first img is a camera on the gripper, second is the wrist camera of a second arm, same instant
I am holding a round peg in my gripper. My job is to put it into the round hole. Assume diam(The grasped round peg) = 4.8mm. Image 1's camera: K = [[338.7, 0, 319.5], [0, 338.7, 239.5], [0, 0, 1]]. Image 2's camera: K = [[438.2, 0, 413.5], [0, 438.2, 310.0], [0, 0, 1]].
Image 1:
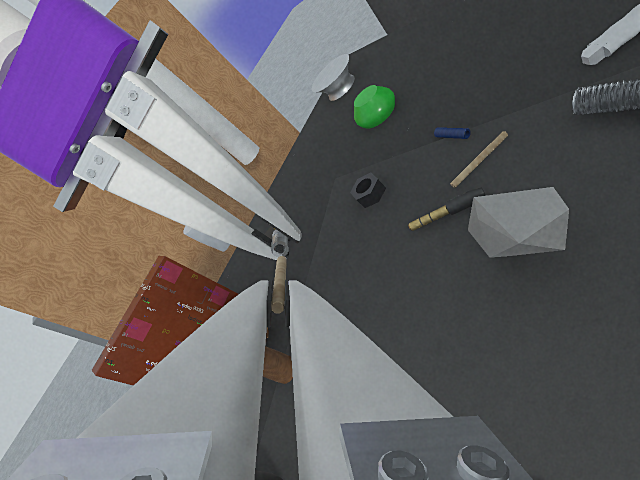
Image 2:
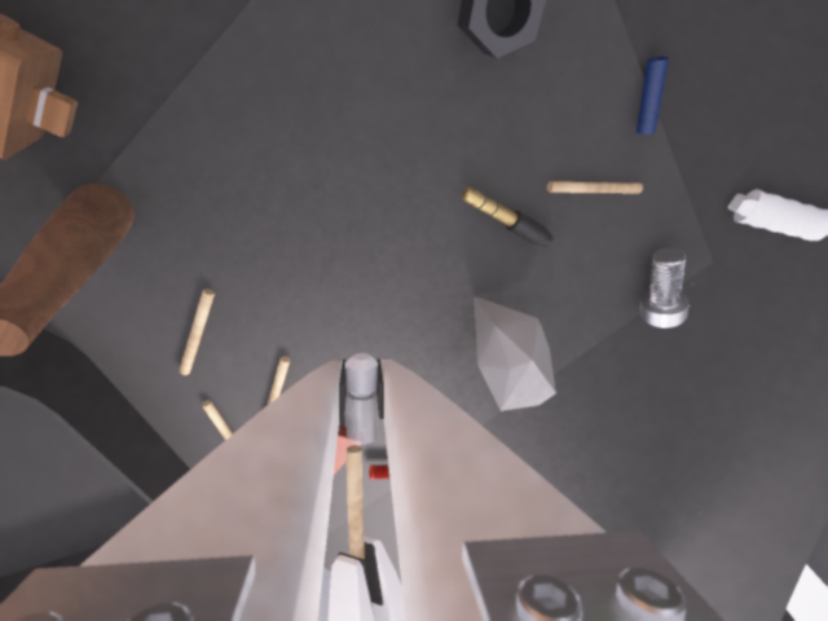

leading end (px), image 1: [281, 260]
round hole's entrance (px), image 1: [279, 249]
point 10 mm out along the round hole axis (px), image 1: [279, 256]
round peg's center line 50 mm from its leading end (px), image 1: [277, 307]
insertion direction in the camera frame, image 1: [-0.10, -0.32, 0.94]
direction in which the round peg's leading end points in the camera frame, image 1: [-0.08, -0.28, 0.96]
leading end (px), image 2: [353, 448]
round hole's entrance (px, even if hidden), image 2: [361, 435]
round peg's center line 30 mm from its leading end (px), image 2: [356, 532]
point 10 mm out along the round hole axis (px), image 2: [361, 465]
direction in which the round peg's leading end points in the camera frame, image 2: [0.01, -0.97, -0.24]
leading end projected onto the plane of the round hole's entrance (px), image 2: [353, 430]
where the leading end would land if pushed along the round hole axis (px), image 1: [281, 255]
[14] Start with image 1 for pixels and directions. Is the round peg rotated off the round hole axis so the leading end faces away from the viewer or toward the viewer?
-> away
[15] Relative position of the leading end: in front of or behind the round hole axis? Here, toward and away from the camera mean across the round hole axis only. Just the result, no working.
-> behind
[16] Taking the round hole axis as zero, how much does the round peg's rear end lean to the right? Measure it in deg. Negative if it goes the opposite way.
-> -1
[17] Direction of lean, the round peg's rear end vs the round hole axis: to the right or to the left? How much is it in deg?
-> left, 1°
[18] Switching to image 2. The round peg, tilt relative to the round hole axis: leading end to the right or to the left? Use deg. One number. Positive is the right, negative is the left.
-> -1
